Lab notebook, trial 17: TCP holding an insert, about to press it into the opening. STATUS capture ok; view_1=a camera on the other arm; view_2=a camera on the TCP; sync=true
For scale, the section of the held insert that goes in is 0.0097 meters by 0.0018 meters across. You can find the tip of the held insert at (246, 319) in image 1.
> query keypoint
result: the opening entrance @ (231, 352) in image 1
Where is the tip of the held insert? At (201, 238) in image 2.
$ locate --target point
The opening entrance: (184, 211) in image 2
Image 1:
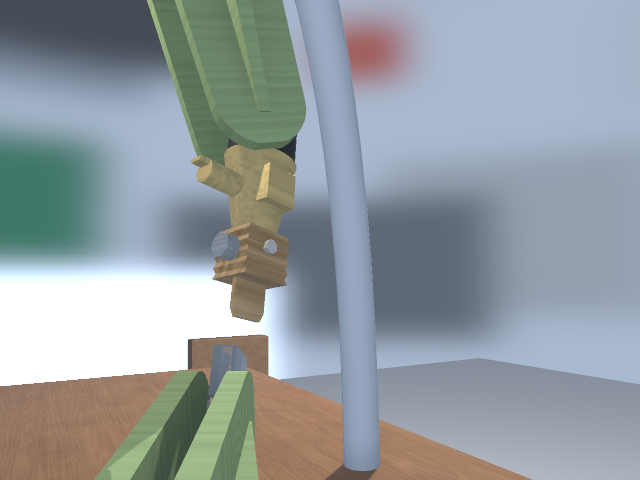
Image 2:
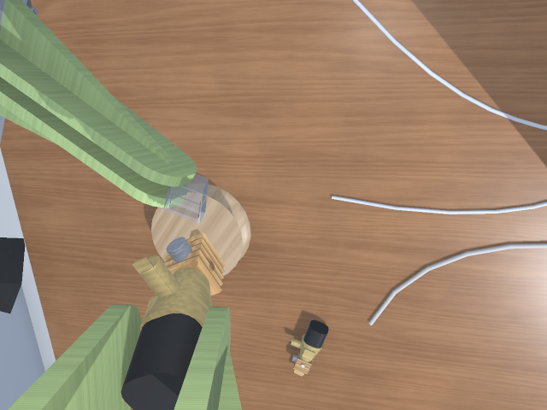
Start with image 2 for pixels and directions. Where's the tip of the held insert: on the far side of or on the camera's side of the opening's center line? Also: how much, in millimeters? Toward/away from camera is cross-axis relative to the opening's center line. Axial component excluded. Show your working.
Image 2: tip at (201, 238), opening at (184, 211)
Image 1: tip at (246, 319), opening at (231, 352)
Let g be the gap along the axis, d the offset away from image 2's camera, and s the offset to the right in image 2
s ≈ 6.4 mm
In image 2 it looks 7.5 mm out along the axis: 0.56 g + 0.83 d - 0.03 s = 7.5
In image 1 it looks 7.6 mm out along the axis: 0.98 g - 0.01 d - 0.21 s = 7.6
Solving: g = 9.2 mm, d = 3.1 mm
So: Far side, 3.1 mm
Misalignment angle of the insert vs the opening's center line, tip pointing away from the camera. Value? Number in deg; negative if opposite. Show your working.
If it were straight, the insert would be seen about 37° from end-on
It's seen about 37° from end-on
Its back end leans 37 - 37 = 0°
So: 0
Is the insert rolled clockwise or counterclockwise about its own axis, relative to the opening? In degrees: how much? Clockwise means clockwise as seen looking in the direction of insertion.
Clockwise, 38 degrees
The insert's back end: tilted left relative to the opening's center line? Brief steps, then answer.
Tip at (201, 238)
50 mm back along its center line: (170, 372)
If it were straight, that would be at (188, 374)
The difference has a component of 17.9 px left
At about 4.64 px/mm, that's 17.9 / 4.64 = 3.9 mm
Its back end leans asin(3.9 / 50) = 4° that way, so its tip points right
So: Yes
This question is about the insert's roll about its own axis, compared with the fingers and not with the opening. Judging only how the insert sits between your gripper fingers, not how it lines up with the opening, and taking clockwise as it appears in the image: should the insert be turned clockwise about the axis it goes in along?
Yes
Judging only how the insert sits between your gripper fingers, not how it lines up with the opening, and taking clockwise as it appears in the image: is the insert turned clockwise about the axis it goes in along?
No
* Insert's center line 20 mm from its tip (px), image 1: (253, 238)
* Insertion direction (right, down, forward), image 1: [-0.03, 0.91, -0.42]
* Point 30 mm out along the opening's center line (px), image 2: (174, 272)
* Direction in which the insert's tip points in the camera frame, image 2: [0.00, -0.52, 0.85]
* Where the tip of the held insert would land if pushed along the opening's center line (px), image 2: (203, 221)
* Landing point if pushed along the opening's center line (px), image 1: (242, 359)
